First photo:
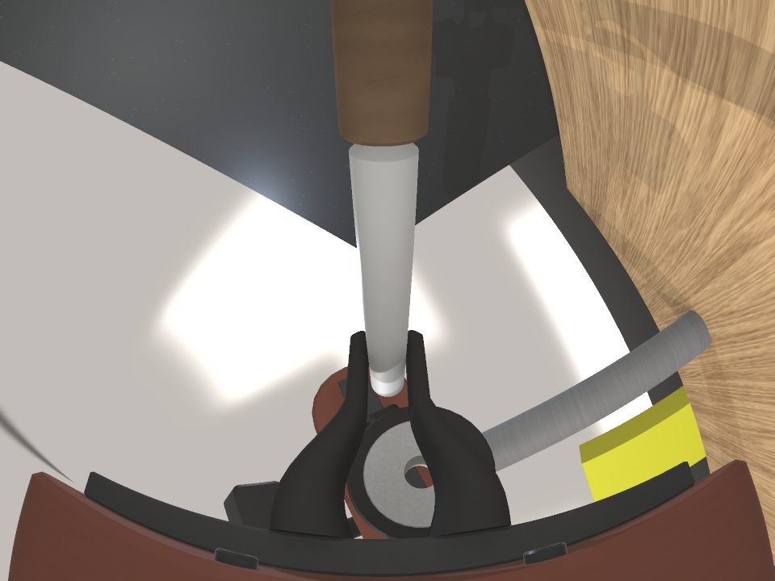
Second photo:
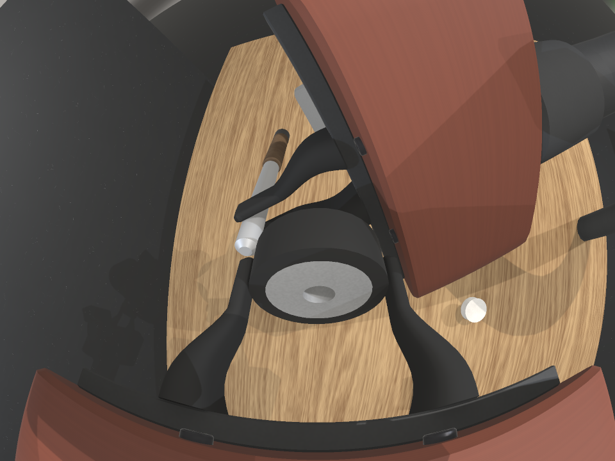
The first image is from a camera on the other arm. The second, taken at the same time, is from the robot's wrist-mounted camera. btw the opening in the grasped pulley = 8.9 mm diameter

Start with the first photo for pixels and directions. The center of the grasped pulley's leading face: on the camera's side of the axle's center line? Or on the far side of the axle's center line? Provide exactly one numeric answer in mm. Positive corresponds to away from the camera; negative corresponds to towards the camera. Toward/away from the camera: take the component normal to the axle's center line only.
-21.8

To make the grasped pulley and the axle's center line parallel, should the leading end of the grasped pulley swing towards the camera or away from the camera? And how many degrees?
away, 1°
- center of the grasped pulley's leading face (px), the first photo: (421, 471)
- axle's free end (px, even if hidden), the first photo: (387, 385)
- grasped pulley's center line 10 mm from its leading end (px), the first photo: (419, 477)
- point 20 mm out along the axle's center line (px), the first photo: (388, 411)
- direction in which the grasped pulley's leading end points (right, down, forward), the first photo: [-0.05, -0.69, -0.72]
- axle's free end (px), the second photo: (245, 251)
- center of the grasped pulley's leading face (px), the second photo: (318, 255)
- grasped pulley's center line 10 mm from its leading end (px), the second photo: (318, 281)
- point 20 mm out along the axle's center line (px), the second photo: (232, 301)
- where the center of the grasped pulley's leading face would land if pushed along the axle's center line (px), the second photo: (317, 246)
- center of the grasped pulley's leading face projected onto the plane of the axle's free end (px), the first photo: (423, 469)
